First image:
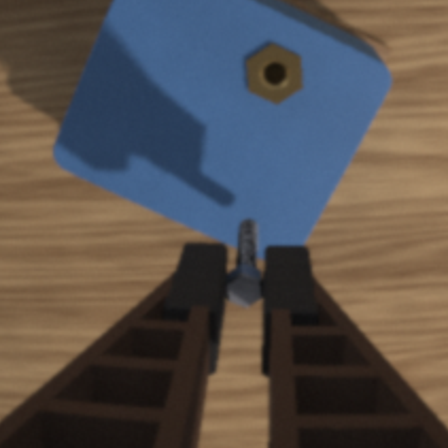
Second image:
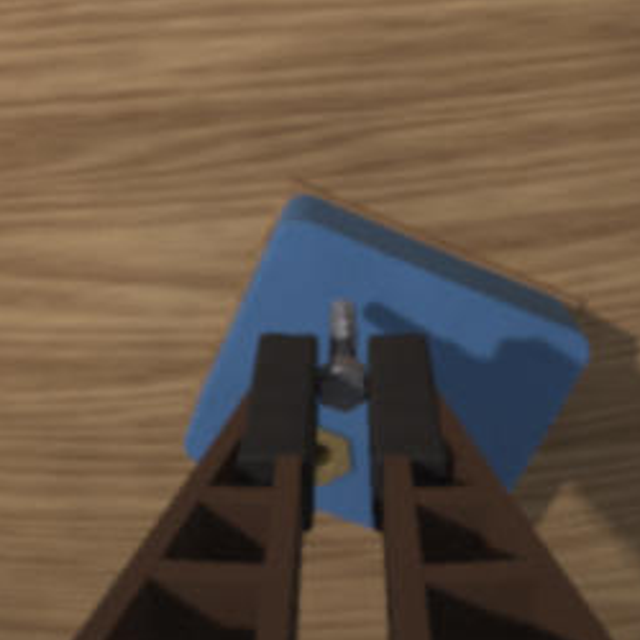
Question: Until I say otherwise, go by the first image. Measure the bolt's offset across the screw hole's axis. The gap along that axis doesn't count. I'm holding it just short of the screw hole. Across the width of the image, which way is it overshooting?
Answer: To the left.

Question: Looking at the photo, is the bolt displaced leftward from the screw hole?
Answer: Yes

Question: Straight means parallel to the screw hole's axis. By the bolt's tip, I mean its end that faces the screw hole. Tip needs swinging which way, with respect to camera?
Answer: Toward the camera.

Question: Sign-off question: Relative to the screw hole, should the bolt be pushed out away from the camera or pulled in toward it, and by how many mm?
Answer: In toward the camera, 38.3 mm
